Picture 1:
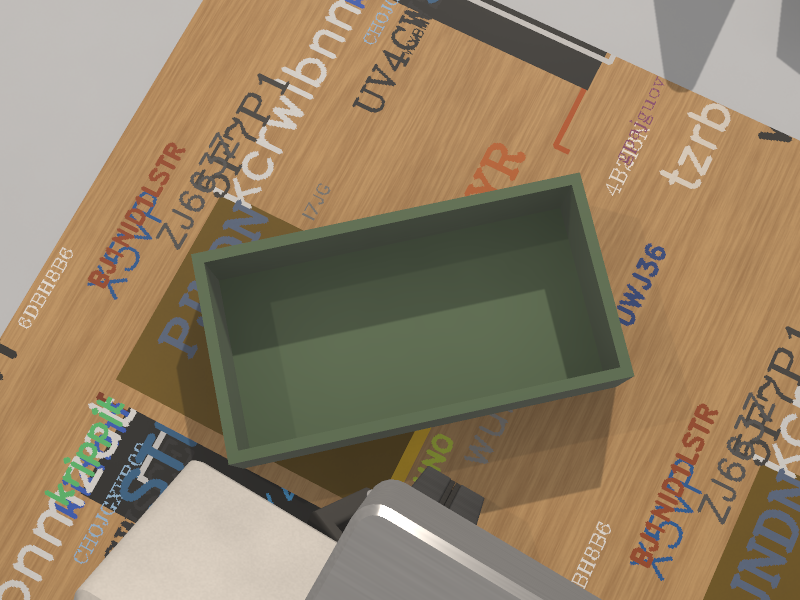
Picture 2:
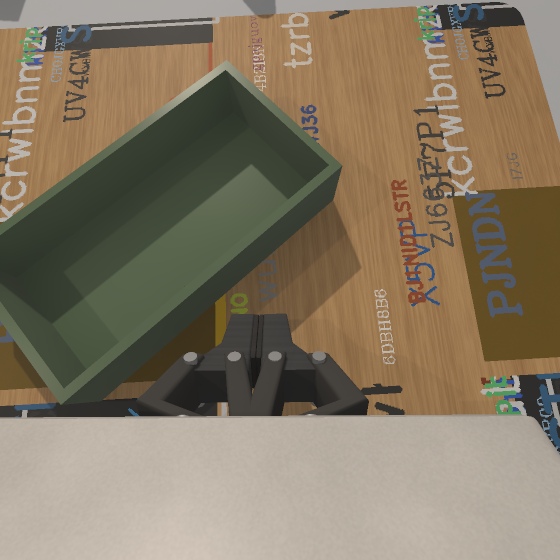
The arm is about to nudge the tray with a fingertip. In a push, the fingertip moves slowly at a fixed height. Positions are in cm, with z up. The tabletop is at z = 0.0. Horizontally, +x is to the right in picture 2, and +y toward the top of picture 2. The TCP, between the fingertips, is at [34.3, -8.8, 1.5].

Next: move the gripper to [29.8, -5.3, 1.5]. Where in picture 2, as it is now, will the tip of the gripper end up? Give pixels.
[160, 249]

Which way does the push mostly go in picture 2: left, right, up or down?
left

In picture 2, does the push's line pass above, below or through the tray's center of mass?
Below it

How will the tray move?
It slides, and turns clockwise by about 20° (seen from above).

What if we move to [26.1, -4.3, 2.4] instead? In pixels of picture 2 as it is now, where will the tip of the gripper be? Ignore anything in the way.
[69, 221]

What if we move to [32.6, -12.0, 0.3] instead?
[220, 407]

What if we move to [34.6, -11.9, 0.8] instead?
[267, 405]

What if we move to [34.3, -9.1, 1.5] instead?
[259, 335]
